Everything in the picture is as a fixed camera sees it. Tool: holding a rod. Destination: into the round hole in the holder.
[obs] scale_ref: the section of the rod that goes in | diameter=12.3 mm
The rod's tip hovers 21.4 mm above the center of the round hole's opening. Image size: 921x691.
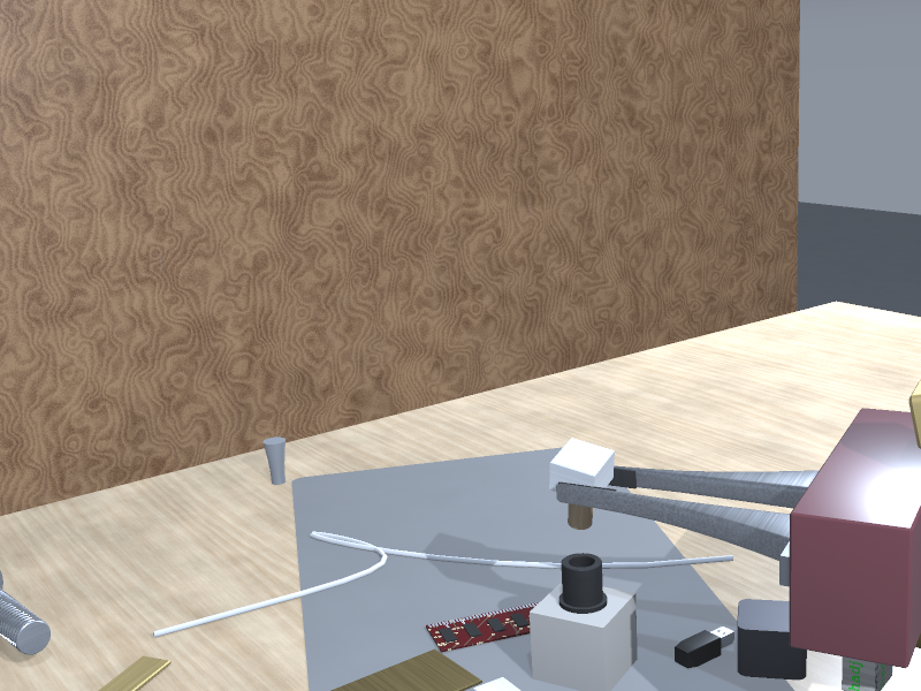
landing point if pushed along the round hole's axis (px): [581, 561]
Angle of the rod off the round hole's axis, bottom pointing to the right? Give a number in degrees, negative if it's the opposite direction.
-3.4
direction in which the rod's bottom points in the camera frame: [0.02, 0.86, 0.51]
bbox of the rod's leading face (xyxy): [567, 514, 592, 529]
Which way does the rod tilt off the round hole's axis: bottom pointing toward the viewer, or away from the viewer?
away
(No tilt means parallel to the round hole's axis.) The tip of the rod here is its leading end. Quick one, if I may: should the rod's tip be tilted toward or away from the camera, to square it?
Toward
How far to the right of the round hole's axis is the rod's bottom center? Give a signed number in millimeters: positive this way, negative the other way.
0
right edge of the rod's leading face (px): [592, 522]
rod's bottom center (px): [580, 522]
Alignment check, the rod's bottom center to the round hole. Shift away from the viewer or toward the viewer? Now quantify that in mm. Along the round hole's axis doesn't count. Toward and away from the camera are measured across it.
0 mm
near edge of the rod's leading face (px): [580, 529]
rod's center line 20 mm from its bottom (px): [581, 490]
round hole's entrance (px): [581, 561]
